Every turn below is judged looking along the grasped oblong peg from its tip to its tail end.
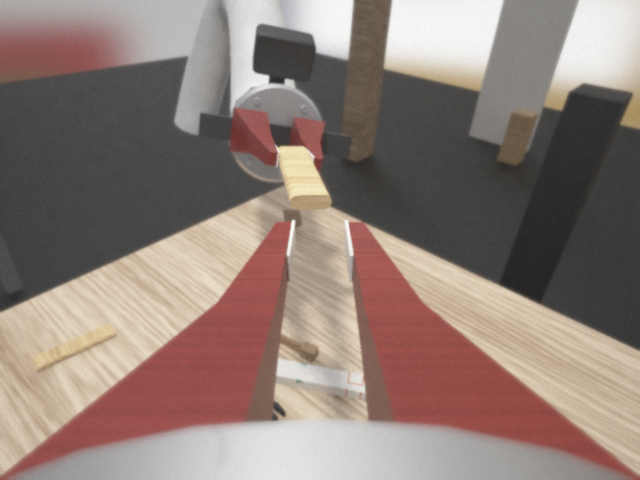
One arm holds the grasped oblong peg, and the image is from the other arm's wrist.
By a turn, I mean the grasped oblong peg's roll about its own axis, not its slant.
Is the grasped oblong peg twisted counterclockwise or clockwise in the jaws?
counterclockwise
